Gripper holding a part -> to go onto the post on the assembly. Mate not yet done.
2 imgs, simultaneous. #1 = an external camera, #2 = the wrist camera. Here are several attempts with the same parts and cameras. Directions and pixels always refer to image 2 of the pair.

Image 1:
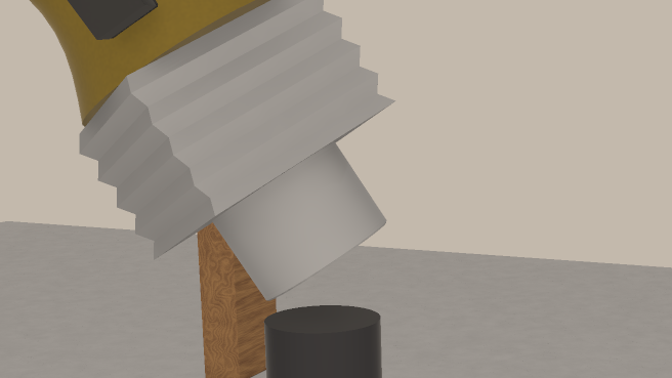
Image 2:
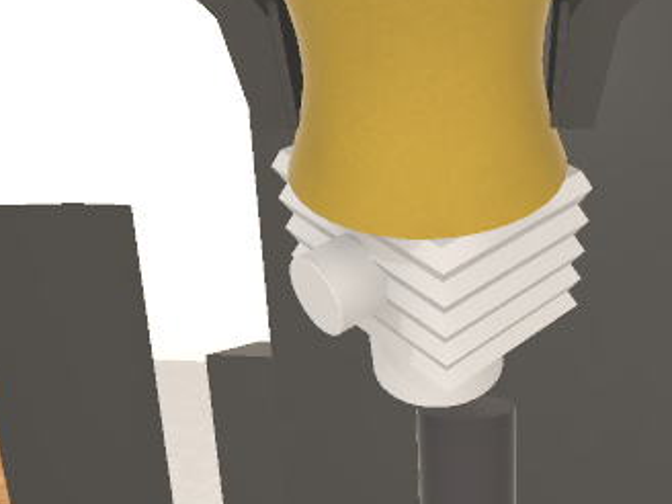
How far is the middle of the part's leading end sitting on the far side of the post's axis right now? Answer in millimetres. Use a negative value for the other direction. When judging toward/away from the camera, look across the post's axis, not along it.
0.2
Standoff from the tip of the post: 9.8 mm

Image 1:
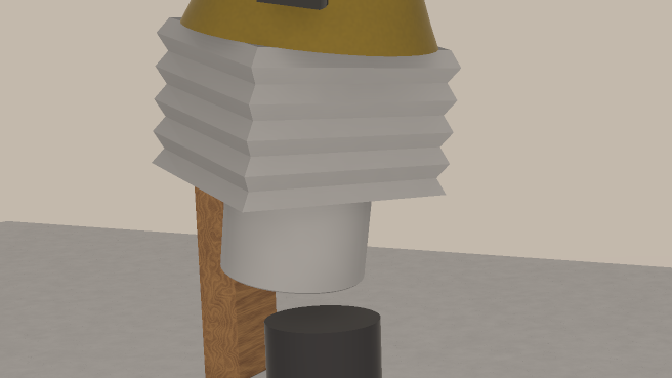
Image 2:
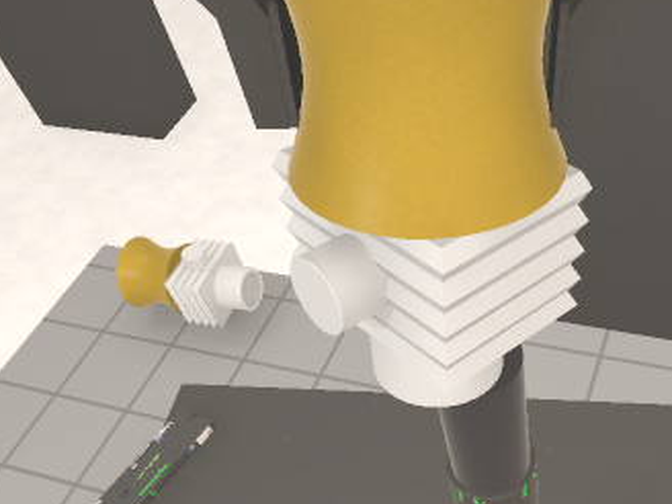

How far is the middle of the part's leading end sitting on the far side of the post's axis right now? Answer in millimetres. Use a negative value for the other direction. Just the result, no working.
-5.8
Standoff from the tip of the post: 7.7 mm

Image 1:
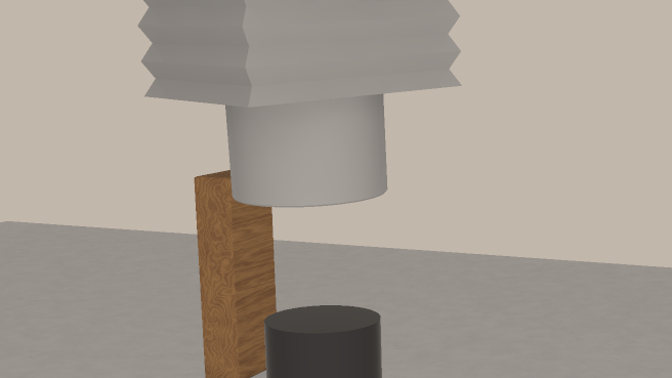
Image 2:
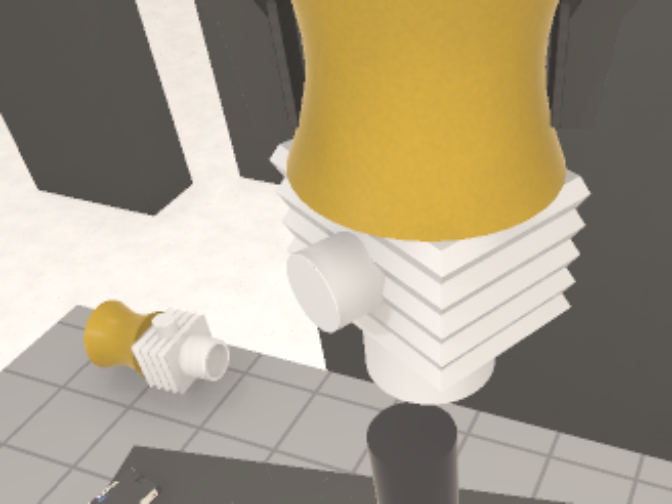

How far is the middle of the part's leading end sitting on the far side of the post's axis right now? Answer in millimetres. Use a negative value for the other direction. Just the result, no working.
-1.0
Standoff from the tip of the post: 24.2 mm

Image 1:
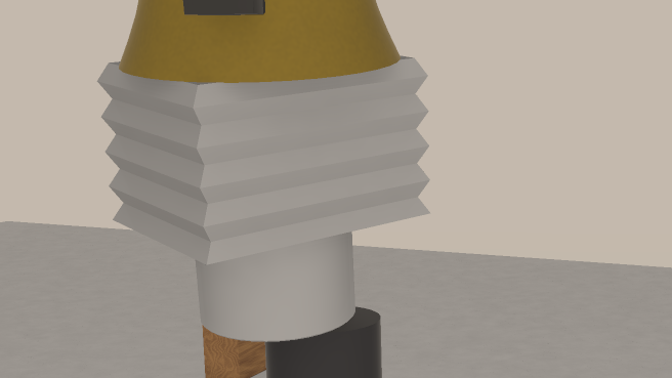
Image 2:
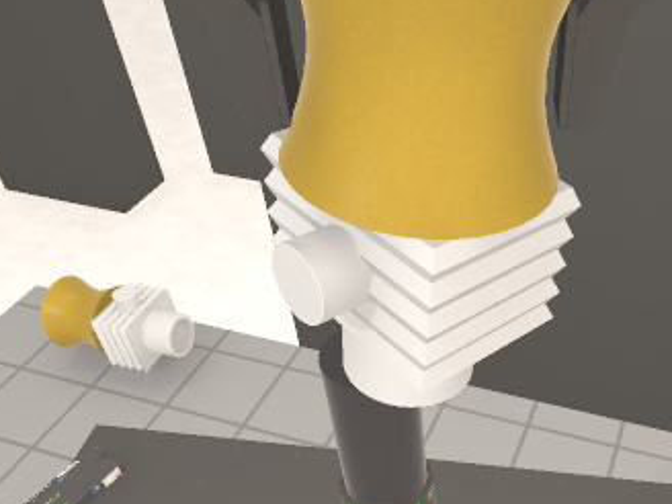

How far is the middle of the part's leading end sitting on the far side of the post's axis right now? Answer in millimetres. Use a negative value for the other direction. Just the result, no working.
-7.3
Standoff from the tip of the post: 3.2 mm

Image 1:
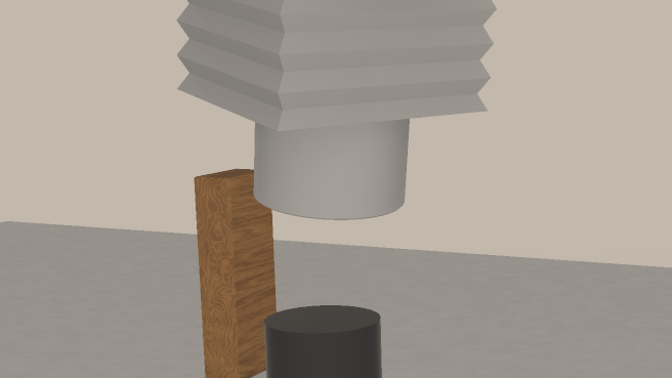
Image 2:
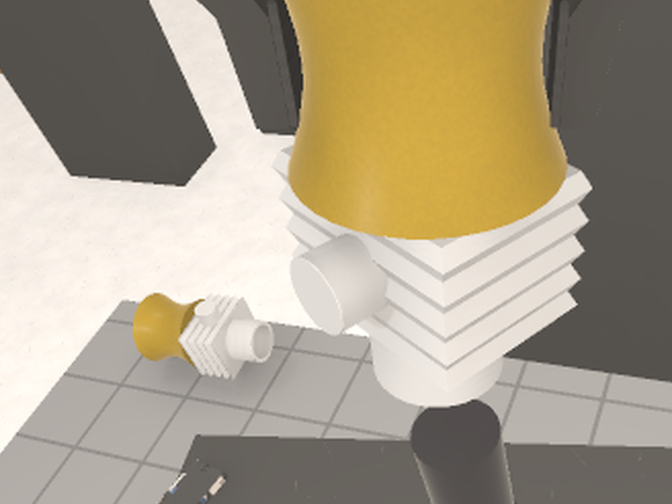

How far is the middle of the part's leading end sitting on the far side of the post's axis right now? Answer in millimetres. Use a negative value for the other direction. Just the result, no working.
2.0
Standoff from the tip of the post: 22.6 mm

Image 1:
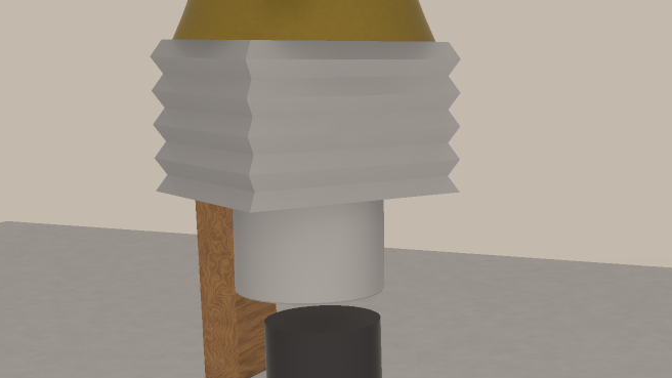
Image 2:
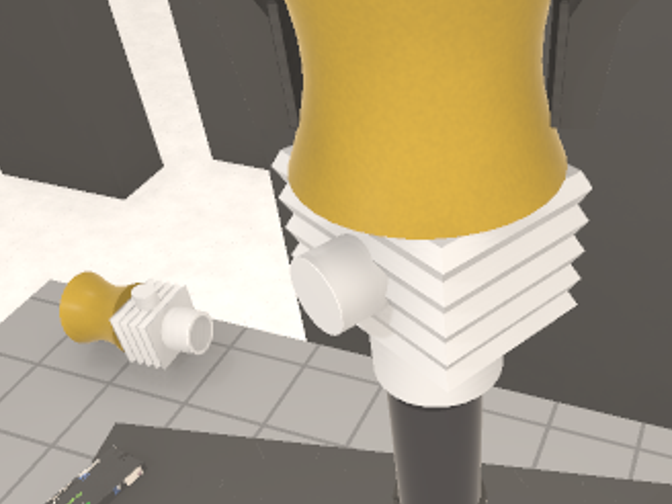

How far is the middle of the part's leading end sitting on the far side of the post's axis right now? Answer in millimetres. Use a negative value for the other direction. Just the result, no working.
-2.0
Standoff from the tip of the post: 5.9 mm
